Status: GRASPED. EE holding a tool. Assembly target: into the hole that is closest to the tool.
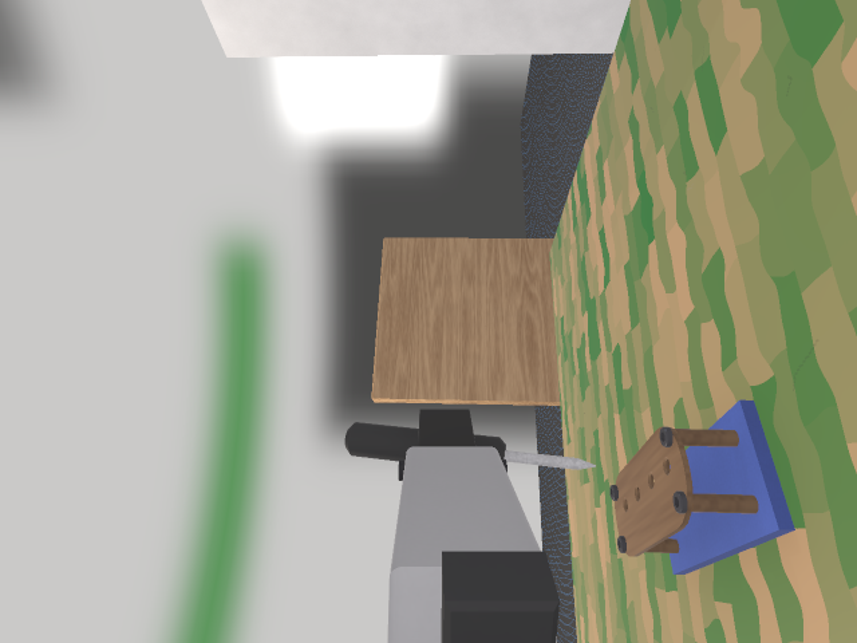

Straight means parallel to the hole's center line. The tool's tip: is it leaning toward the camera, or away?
toward
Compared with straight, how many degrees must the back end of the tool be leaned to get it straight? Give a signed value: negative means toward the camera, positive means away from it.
-9°
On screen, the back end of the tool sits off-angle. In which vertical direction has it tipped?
Up
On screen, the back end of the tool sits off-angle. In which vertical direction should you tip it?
Down
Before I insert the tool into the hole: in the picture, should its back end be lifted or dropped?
Dropped
